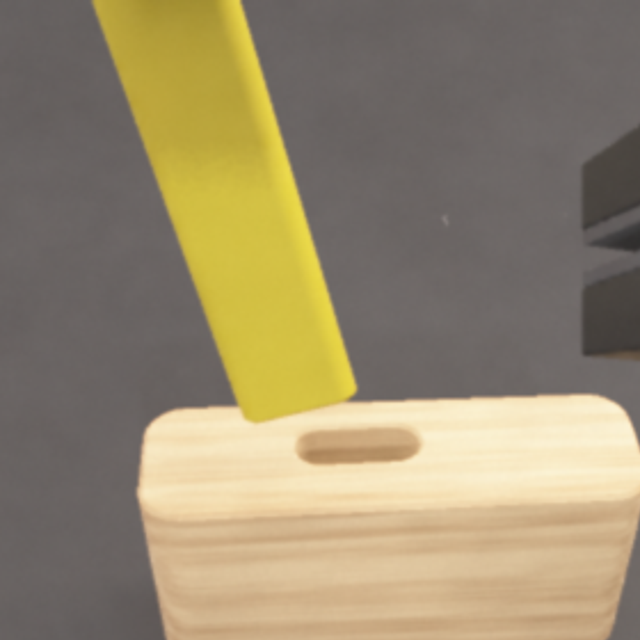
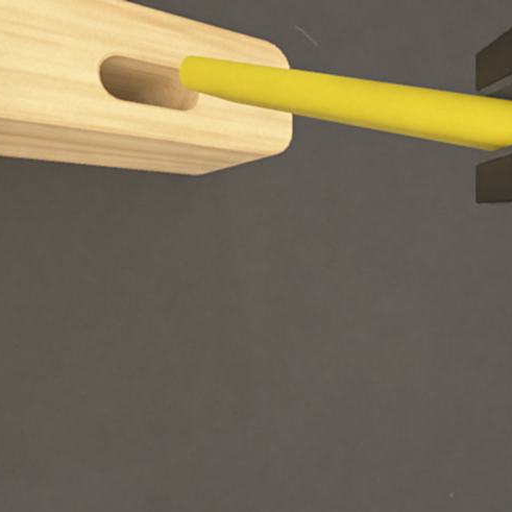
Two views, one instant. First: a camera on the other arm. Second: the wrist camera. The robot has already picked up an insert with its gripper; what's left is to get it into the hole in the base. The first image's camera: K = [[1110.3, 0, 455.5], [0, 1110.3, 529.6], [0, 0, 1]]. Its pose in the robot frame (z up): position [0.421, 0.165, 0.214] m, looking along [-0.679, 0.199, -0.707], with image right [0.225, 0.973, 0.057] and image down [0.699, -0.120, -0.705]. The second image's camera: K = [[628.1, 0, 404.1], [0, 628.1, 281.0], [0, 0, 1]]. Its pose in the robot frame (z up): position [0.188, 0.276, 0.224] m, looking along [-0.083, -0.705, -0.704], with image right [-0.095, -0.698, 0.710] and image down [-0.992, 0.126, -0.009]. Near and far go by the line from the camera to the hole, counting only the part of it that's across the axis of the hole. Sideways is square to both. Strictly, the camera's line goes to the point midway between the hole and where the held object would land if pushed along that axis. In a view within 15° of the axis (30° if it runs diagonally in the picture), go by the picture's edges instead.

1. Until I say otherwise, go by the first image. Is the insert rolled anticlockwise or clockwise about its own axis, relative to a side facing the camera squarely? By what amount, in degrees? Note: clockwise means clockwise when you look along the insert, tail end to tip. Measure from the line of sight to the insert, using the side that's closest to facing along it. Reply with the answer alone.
clockwise, 10°

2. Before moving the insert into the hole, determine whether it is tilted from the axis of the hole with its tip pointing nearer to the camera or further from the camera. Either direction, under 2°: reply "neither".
nearer

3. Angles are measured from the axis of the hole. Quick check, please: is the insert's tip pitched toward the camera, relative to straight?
Yes

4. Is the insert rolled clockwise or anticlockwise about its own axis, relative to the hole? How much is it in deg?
clockwise, 2°

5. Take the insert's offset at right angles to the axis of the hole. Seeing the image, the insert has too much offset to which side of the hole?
The left

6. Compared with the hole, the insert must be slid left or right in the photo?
Right

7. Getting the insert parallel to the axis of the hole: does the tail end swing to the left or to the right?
right

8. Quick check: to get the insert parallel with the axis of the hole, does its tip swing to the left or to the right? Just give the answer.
left
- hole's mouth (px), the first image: [357, 443]
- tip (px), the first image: [301, 407]
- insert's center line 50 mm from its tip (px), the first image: [223, 173]
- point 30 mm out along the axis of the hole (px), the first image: [356, 331]
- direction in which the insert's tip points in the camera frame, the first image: [0.23, 0.84, 0.49]
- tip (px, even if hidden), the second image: [213, 79]
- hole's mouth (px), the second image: [153, 83]
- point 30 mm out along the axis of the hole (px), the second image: [205, 55]
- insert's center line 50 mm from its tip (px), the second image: [357, 103]
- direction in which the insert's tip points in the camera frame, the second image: [-0.84, -0.27, 0.47]
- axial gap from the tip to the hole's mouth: 11.3 mm
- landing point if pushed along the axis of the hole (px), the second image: [193, 89]
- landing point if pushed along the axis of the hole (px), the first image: [303, 447]
